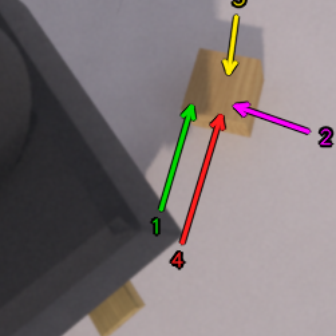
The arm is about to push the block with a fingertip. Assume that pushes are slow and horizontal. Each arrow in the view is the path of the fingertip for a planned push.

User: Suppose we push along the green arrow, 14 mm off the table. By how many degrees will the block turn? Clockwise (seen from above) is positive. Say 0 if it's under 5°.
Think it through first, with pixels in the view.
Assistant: The push goes from [161, 209] to [191, 106].
In the view, it goes mostly up.
The center of mass is at [225, 94].
The push's line passes left of the center of mass.
Pushing up, left of the center of mass, turns it clockwise.
Answer: 41
